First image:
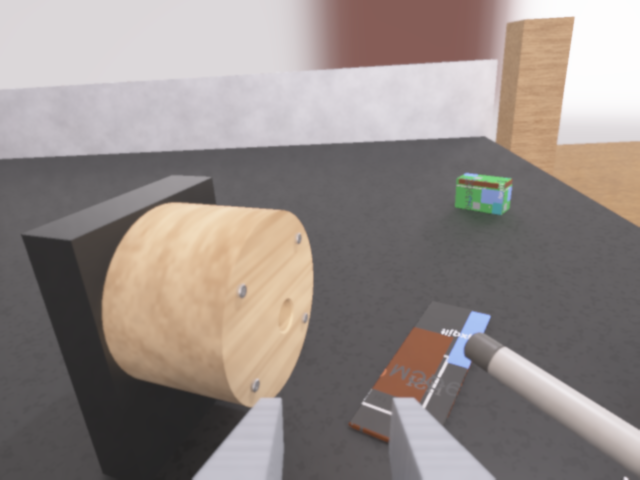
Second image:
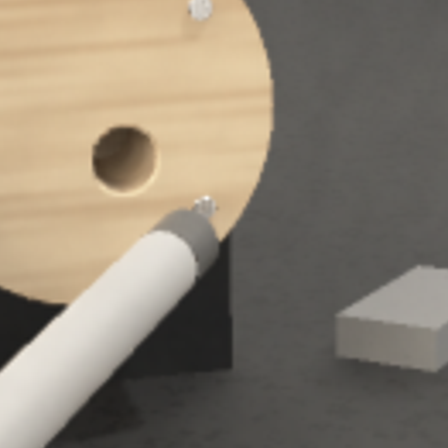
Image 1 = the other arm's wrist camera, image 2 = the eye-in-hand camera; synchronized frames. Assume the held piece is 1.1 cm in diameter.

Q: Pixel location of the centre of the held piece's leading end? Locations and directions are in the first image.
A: [471, 343]
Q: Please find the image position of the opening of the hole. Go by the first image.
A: [286, 315]
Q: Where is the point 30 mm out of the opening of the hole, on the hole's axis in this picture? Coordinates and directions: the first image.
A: [352, 326]
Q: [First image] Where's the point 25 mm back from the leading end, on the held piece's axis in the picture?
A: [535, 385]
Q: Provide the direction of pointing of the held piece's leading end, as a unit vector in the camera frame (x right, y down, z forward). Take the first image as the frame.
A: [-0.59, -0.38, 0.71]
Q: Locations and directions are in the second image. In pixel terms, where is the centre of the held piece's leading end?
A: [189, 239]
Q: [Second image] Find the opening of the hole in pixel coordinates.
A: [125, 160]
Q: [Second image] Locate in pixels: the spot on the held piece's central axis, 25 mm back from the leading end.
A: [129, 300]
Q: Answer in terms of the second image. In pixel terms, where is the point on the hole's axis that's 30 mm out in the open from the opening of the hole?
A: [149, 191]
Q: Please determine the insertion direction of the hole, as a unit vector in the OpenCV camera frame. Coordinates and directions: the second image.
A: [-0.12, -0.41, 0.90]
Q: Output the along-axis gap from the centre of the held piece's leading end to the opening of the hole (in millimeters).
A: 76
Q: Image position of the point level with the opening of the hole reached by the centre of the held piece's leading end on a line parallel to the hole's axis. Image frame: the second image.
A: [118, 151]
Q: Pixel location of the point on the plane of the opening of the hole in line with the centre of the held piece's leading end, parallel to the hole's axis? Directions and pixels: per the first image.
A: [284, 313]
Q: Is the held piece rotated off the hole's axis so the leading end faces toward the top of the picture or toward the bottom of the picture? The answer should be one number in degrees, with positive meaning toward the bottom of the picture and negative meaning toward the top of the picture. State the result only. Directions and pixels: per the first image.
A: -23.9
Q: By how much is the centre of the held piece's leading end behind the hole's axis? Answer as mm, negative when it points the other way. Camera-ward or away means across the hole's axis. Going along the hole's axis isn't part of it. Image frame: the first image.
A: -2
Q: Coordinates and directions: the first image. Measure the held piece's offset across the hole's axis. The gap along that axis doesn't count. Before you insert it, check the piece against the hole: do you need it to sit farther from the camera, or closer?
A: Farther
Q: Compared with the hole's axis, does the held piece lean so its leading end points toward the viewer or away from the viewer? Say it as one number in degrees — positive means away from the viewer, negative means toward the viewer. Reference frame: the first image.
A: 24.2
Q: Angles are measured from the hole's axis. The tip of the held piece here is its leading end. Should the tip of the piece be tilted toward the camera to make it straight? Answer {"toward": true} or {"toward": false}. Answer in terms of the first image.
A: {"toward": true}
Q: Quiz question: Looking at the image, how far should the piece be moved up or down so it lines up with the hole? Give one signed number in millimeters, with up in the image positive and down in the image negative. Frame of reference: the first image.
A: -1 mm
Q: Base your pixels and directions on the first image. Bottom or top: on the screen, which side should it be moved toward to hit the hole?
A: bottom
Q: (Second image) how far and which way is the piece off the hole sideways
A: 1 mm left
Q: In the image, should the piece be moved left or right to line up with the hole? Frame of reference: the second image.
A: Right
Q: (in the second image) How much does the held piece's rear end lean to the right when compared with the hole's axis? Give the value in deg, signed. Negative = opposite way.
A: -32.0
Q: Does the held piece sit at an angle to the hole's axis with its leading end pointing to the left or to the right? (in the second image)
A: right
